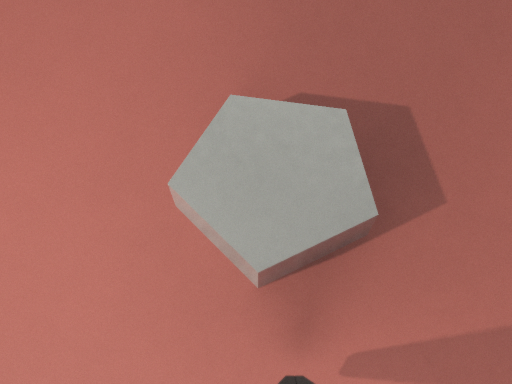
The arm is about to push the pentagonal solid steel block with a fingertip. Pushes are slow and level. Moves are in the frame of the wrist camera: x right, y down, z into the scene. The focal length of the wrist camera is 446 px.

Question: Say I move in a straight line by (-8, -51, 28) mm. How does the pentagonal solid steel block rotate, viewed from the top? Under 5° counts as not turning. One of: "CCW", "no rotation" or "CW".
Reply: CW

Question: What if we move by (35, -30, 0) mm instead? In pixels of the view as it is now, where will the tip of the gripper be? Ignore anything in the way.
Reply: (420, 274)
